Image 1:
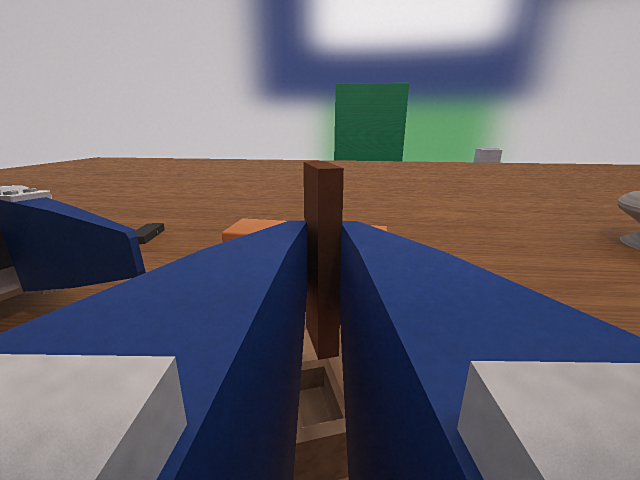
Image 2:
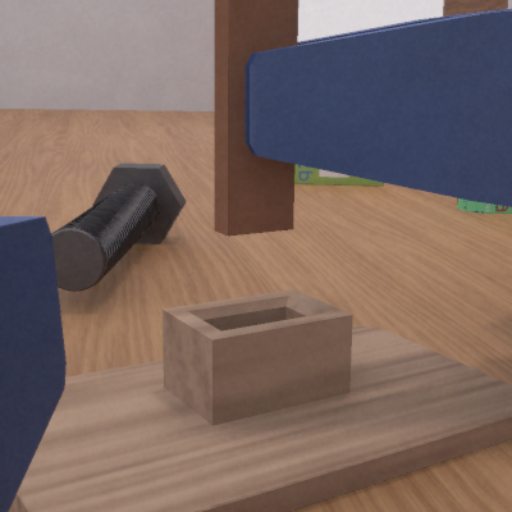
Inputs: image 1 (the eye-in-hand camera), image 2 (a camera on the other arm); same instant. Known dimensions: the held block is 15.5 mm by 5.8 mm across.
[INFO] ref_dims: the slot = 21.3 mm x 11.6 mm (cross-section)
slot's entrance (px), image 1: (315,388)
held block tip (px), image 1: (321,340)
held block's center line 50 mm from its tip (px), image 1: (321,164)
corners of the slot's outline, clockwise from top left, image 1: (290,367), (324,361), (344,413), (303,421)
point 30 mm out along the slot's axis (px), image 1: (315,302)
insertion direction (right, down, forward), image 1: [-0.01, 0.94, 0.33]
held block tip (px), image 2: (254,230)
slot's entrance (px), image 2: (257,311)
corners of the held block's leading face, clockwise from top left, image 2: (214,231), (279,224), (293,229), (227,236)
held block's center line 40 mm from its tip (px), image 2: (256,30)
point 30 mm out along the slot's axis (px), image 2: (258,169)
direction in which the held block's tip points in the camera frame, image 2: [-0.03, 0.97, 0.24]
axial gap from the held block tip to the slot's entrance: 17.2 mm
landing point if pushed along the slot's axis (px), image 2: (253,309)
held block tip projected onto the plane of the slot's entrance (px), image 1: (320,387)
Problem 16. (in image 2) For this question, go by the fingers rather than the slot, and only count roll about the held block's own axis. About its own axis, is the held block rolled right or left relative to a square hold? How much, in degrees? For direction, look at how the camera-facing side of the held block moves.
right, 15.2°
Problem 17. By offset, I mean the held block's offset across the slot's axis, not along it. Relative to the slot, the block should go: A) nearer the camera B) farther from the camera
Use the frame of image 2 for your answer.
A
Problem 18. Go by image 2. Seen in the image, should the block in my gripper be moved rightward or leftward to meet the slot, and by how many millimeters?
Rightward, 0.8 mm
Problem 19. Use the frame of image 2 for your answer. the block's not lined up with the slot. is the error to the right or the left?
to the left
